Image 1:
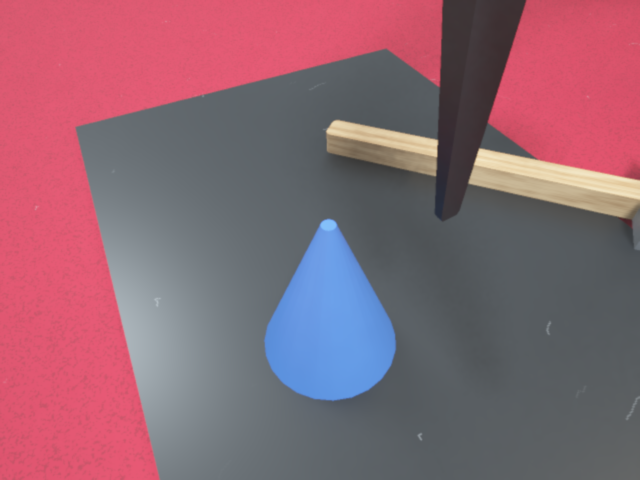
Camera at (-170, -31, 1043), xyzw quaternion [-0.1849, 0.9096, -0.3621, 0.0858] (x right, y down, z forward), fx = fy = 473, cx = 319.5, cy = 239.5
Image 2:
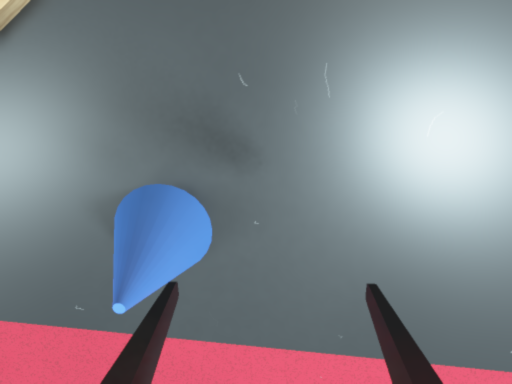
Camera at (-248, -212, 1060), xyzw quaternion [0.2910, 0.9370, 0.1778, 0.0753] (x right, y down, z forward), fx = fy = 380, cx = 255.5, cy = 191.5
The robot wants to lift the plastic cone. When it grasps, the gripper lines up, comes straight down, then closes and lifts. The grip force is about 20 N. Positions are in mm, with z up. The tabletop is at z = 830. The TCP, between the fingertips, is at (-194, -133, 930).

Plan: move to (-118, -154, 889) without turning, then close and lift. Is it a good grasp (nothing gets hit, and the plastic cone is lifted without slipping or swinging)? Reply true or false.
true

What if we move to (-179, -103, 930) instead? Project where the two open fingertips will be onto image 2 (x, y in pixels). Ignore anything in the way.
(195, 349) and (369, 352)

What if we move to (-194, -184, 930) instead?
(93, 194) and (298, 194)
